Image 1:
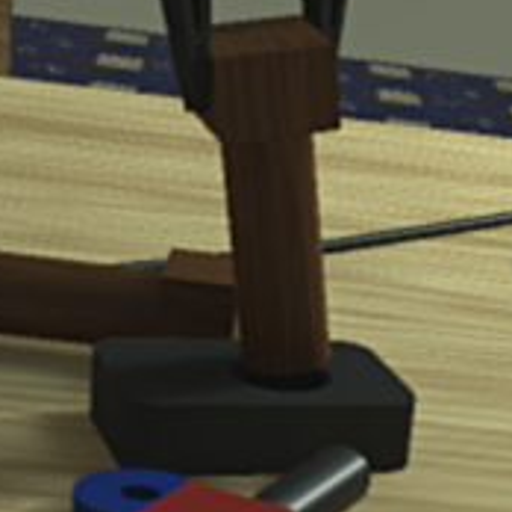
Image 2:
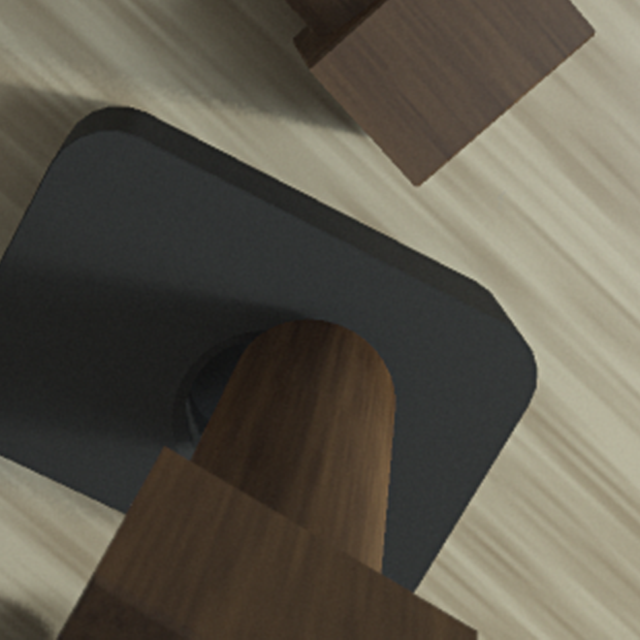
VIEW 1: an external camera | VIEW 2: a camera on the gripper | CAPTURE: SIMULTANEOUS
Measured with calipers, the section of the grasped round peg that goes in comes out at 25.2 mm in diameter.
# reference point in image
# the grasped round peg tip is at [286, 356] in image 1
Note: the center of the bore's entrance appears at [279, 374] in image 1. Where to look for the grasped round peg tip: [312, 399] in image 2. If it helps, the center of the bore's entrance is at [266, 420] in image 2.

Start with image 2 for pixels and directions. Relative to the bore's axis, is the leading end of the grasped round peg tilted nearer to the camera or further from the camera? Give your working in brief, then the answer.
Leading end at [312, 399]
50 mm back along its center line: [265, 568]
If it were straight, that would be at [351, 592]
The difference has a component of 32.0 px nearer to the camera
At about 8.26 px/mm, that's 32.0 / 8.26 = 3.9 mm
Its rear end leans asin(3.9 / 50) = 4° that way, so its leading end points further from the camera
=> Further

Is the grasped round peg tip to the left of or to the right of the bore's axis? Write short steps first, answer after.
Leading end at [312, 399], bore at [266, 420]
Gap along the axis ≈ 2.6 mm
Pushed straight in, it lands at [310, 392]
Its miss has a component of 47.6 px to the right
Scale that way ≈ 6.46 px/mm
Offset = 47.6 / 6.46 = 7.4 mm
=> Right

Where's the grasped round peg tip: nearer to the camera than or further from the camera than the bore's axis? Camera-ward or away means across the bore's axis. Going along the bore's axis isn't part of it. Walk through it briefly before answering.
Image 2: leading end at [312, 399], bore at [266, 420]
Image 1: leading end at [286, 356], bore at [279, 374]
Let g be the gap along the axis, d the offset away from image 2's camera, and s the offset to the right in image 2
s ≈ 7.4 mm
In image 2 it looks -2.3 mm out along the axis: 0.43 g + 0.9 d - 0.04 s = -2.3
In image 1 it looks 5.0 mm out along the axis: 0.95 g - 0.19 d + 0.26 s = 5.0
Solving: g = 2.5 mm, d = -3.4 mm
=> Nearer

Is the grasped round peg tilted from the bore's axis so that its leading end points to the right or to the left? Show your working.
Leading end at [312, 399]
50 mm back along its center line: [265, 568]
If it were straight, that would be at [351, 592]
The difference has a component of 81.5 px to the left
At about 9.12 px/mm, that's 81.5 / 9.12 = 8.9 mm
Its rear end leans asin(8.9 / 50) = 10° that way, so its leading end points to the right
=> Right

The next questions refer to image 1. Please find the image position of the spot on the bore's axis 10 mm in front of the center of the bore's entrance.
[282, 340]

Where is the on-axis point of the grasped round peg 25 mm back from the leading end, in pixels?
[279, 274]

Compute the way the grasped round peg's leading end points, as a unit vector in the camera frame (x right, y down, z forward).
[0.00, 0.87, 0.50]

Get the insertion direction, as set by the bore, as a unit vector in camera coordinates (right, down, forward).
[-0.16, 0.91, 0.38]

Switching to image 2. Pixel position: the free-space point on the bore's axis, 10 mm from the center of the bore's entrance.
[270, 450]

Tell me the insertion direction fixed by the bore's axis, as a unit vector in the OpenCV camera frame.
[-0.02, -0.19, 0.98]

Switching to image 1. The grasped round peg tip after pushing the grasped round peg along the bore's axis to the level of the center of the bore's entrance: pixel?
[285, 365]
